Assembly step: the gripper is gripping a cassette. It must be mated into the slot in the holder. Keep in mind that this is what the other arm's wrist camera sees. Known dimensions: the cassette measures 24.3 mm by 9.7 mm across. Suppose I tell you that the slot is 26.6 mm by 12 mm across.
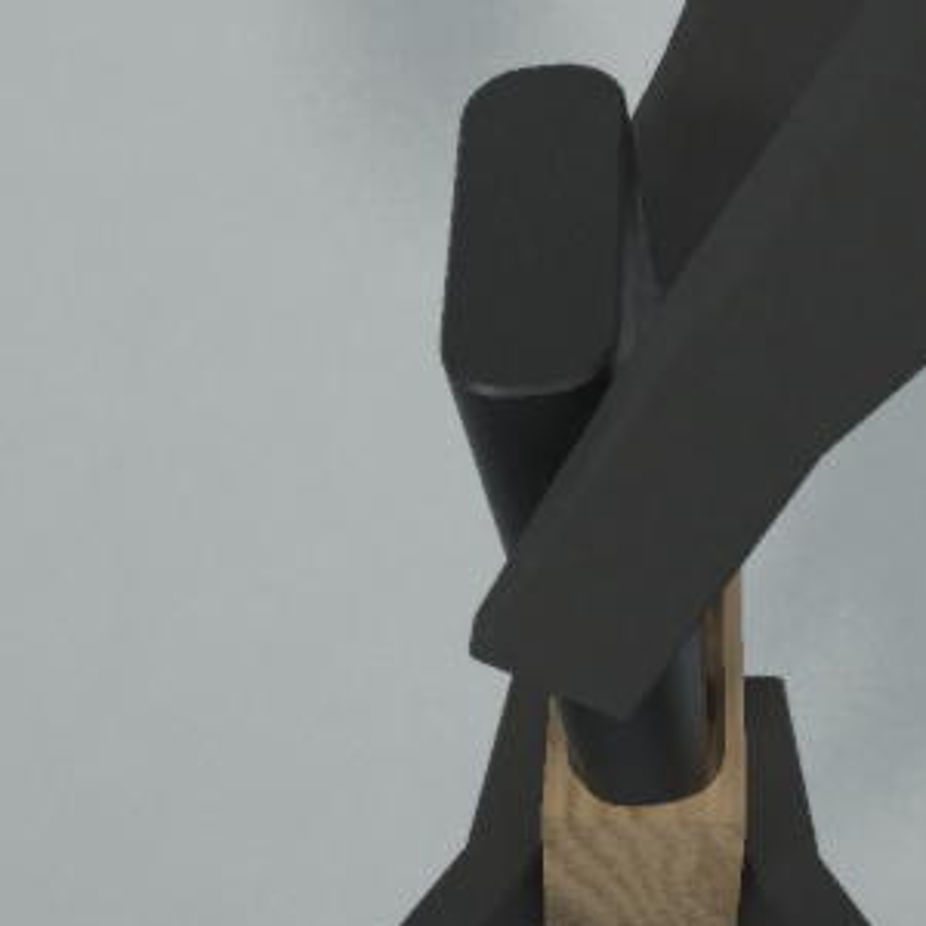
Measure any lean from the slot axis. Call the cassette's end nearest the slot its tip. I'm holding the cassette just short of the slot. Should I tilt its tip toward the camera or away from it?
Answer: Toward the camera.

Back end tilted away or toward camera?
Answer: toward

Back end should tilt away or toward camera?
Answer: away

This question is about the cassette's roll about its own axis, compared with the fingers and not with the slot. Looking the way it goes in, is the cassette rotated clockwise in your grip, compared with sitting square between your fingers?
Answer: Yes

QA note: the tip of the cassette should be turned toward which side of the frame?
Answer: Left

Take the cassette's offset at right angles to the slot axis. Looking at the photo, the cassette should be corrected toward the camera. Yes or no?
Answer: No
